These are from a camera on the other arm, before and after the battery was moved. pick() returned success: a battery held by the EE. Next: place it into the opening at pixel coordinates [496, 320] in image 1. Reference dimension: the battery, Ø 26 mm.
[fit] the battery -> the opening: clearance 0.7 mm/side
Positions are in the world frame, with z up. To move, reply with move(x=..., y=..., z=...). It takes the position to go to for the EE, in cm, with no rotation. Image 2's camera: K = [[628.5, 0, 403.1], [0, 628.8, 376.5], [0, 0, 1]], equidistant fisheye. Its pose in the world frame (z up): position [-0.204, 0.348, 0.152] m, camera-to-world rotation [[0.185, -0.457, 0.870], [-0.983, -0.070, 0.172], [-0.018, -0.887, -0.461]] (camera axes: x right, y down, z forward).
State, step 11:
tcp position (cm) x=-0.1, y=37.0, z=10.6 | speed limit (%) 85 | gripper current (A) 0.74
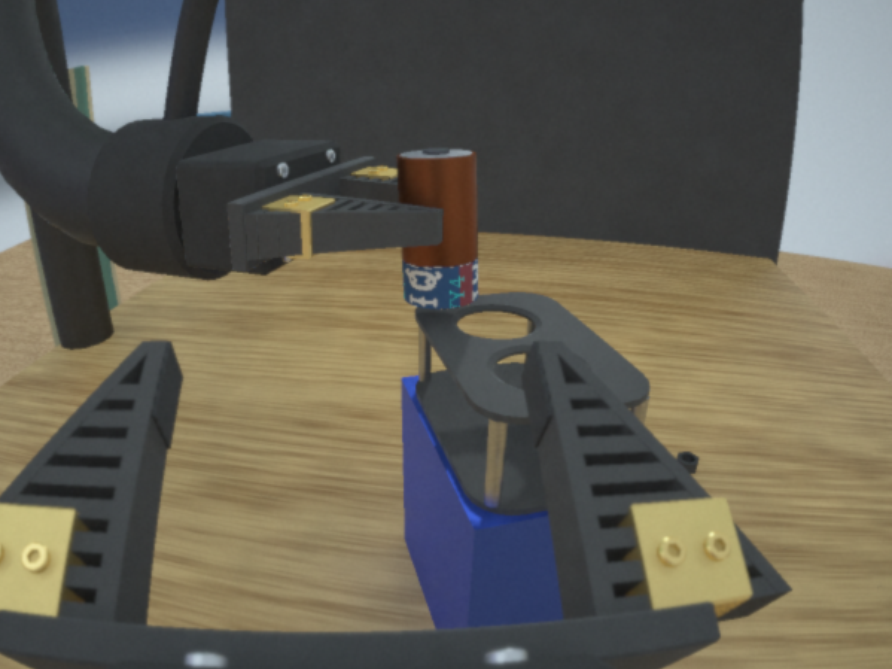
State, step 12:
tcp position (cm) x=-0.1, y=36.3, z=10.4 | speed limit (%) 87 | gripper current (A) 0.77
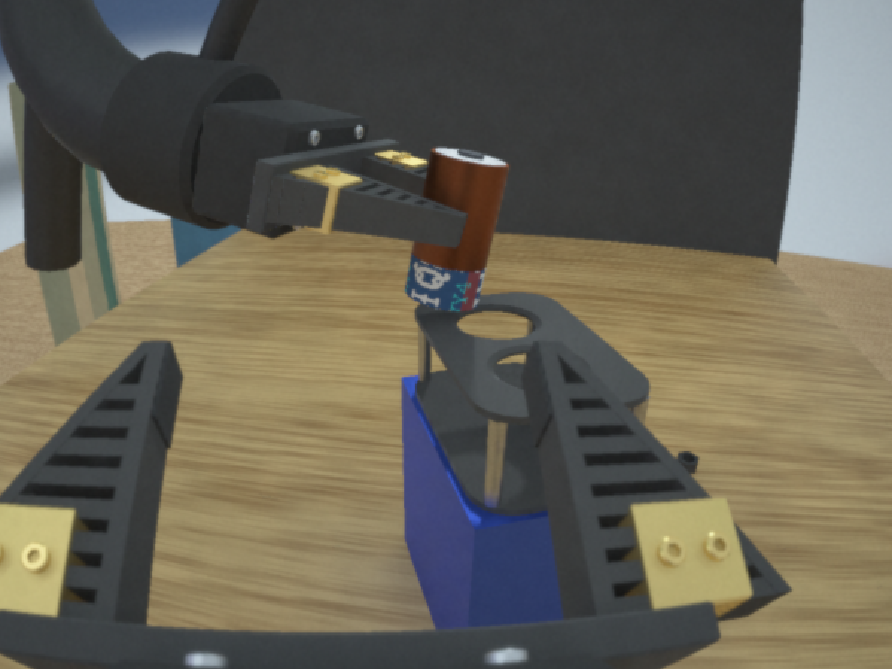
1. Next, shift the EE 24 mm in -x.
move(x=-2.5, y=36.3, z=10.4)
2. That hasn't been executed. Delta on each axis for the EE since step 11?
x=0.0, y=-0.7, z=-0.2
